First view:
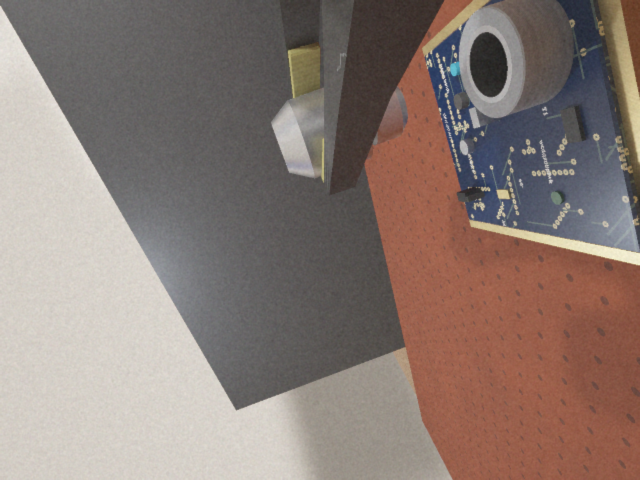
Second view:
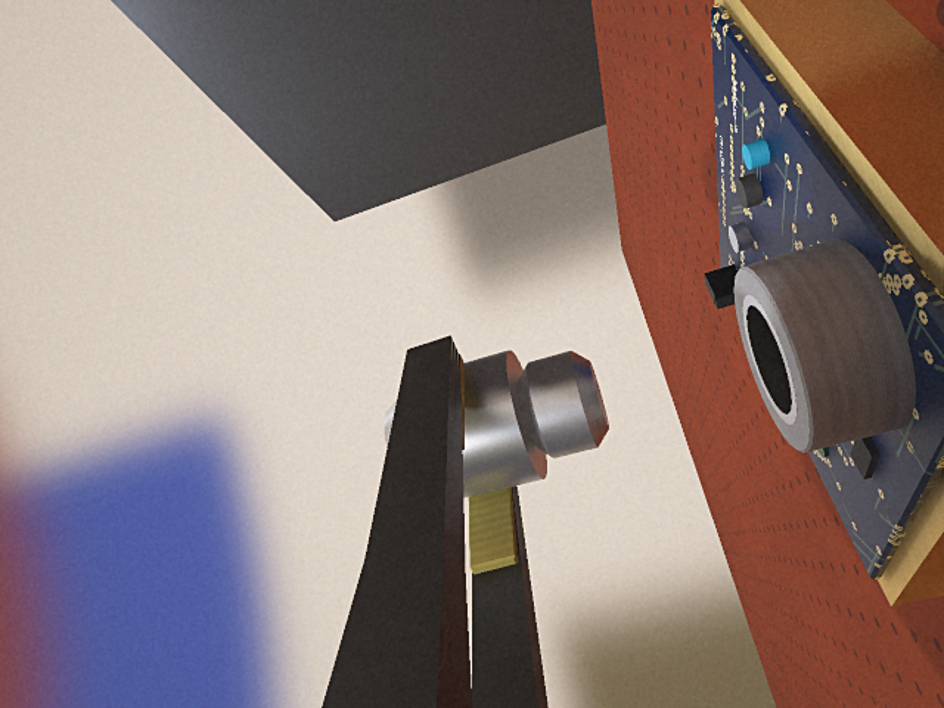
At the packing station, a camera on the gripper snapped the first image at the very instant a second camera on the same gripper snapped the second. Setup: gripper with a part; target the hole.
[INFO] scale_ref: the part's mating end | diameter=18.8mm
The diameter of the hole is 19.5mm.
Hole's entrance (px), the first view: [487, 65]
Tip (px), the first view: [398, 105]
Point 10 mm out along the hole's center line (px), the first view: [457, 75]
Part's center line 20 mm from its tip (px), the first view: [340, 126]
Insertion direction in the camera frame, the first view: [0.94, -0.33, 0.07]
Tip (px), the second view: [599, 394]
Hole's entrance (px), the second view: [768, 359]
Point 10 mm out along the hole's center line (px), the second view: [709, 375]
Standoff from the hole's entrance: 29.1 mm
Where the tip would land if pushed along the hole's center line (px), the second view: [758, 349]
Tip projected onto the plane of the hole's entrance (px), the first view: [482, 77]

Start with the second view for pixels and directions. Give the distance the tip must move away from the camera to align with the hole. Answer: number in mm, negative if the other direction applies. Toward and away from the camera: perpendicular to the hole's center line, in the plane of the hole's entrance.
-4.3

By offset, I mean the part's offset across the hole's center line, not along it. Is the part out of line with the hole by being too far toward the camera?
No
